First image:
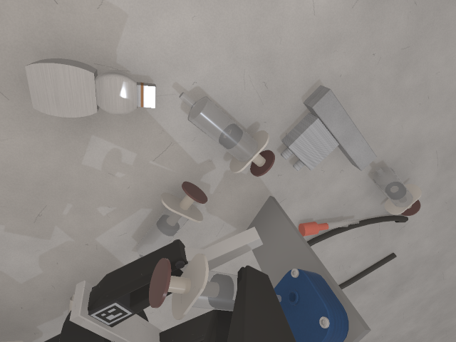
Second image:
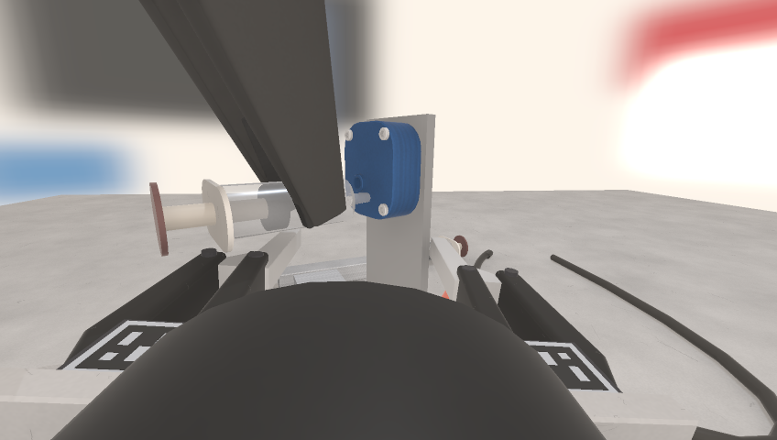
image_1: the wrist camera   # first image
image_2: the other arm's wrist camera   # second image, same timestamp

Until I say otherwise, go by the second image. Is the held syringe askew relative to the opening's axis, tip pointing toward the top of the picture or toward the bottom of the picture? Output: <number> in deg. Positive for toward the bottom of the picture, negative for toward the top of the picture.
0.0
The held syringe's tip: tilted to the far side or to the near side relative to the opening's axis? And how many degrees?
0.0°
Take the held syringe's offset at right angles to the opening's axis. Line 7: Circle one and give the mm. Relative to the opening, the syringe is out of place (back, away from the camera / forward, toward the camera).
Forward, toward the camera, 8 mm
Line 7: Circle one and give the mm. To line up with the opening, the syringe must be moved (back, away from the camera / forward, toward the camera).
Back, away from the camera, 8 mm
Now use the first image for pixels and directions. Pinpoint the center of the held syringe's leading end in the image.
(279, 298)
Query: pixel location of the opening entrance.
(292, 297)
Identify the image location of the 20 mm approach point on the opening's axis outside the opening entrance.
(265, 293)
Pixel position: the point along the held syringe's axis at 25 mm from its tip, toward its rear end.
(245, 294)
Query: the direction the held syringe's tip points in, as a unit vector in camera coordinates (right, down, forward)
[0.82, 0.31, 0.47]
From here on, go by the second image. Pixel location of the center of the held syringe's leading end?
(367, 197)
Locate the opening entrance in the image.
(357, 183)
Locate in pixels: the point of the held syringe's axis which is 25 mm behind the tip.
(315, 202)
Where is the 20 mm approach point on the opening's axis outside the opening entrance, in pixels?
(316, 185)
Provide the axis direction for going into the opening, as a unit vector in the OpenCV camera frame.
[0.78, -0.13, 0.62]
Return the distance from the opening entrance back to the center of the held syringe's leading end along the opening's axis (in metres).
0.000
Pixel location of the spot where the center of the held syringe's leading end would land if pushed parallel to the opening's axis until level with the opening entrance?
(368, 197)
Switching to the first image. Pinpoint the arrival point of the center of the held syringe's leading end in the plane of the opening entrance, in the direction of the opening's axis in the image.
(279, 298)
